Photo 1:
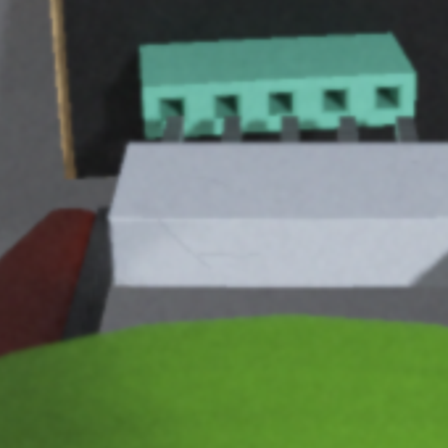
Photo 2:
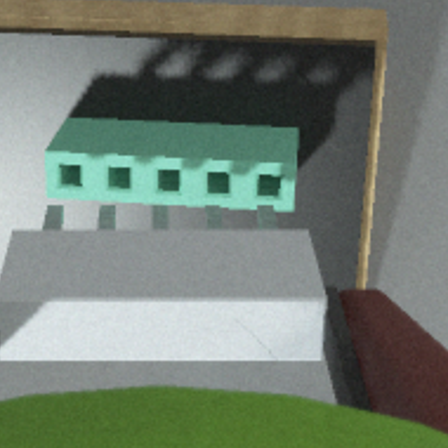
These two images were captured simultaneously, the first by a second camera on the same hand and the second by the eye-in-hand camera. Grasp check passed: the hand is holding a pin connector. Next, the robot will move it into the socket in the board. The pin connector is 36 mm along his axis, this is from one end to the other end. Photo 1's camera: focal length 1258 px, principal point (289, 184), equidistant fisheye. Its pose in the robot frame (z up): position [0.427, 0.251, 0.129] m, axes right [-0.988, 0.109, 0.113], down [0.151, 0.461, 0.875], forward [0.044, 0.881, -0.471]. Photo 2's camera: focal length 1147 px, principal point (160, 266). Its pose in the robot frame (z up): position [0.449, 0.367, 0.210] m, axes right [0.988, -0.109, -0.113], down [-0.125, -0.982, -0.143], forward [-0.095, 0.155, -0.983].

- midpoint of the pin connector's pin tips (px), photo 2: (160, 211)
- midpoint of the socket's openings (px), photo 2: (168, 181)
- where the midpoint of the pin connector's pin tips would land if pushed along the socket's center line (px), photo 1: (281, 97)
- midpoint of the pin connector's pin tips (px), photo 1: (289, 124)
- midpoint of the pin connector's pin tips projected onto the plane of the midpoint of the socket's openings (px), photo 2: (168, 188)

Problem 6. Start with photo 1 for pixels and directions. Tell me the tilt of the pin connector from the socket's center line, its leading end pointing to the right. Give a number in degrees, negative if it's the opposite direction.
7

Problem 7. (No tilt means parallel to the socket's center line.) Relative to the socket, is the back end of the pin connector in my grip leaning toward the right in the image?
No
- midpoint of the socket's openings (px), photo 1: (281, 105)
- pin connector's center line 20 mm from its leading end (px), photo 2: (160, 271)
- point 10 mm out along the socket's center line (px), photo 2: (159, 205)
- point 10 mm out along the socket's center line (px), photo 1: (290, 133)
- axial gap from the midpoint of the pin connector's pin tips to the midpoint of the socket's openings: 9 mm
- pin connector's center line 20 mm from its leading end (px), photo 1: (289, 188)
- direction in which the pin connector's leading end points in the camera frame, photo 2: [0.00, -0.45, 0.89]

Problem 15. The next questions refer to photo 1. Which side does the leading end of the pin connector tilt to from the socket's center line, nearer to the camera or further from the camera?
further

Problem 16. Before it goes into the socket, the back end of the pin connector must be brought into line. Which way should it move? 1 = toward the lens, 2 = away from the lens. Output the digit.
2
